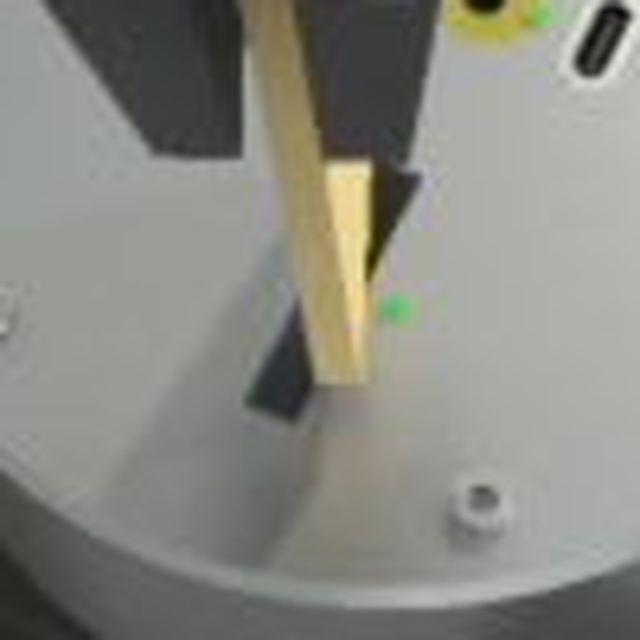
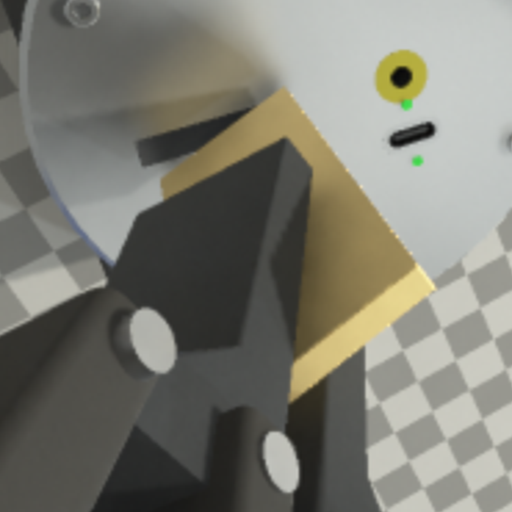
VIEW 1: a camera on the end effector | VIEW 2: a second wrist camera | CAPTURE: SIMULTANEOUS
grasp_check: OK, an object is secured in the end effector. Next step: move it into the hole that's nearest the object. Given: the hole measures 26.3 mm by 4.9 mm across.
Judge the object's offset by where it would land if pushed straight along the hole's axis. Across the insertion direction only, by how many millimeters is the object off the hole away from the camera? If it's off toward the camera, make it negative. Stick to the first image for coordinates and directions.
+1 mm
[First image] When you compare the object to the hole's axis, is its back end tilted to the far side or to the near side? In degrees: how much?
1° to the far side
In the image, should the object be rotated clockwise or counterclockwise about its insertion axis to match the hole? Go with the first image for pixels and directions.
clockwise
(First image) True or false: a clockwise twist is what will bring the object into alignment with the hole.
True
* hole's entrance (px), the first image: (334, 287)
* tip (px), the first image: (345, 254)
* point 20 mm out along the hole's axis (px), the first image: (323, 146)
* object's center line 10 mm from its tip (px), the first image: (333, 182)
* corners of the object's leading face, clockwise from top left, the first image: (330, 130), (371, 129), (360, 386), (316, 386)
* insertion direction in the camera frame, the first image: [-0.01, 0.37, 0.93]
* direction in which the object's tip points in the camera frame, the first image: [0.04, 0.39, 0.92]
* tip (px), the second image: (229, 139)
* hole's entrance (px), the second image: (217, 131)
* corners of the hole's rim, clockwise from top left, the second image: (133, 141), (290, 95), (296, 121), (142, 168)
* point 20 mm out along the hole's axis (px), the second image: (236, 179)
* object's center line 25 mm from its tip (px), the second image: (253, 196)
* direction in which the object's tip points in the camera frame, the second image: [-0.31, -0.29, 0.91]
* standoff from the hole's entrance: 4 mm
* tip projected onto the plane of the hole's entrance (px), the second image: (225, 132)
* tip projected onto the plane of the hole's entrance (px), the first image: (346, 278)
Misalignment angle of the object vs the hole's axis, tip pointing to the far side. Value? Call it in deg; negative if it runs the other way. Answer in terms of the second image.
+3
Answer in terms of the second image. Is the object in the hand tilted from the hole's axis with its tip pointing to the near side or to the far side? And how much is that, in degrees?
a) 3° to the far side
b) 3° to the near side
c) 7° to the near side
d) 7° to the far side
a
